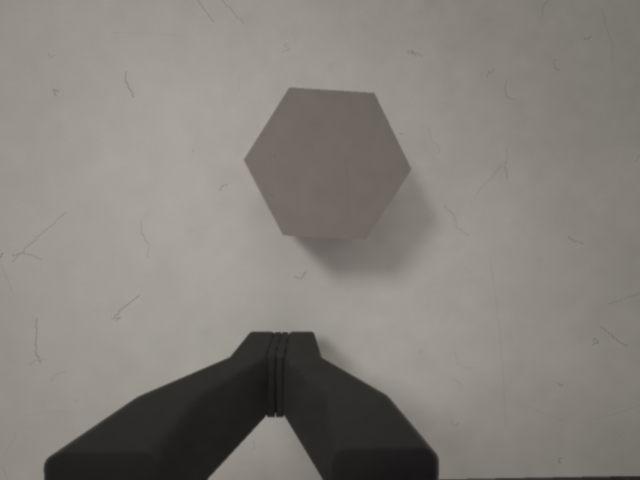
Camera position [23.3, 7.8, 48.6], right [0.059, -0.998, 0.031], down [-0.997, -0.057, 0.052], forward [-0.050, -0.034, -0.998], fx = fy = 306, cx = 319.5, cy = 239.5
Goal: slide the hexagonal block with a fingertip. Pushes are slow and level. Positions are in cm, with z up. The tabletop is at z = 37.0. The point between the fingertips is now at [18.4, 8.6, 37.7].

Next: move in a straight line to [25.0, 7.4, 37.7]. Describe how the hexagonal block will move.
It slides along with almost no turn.
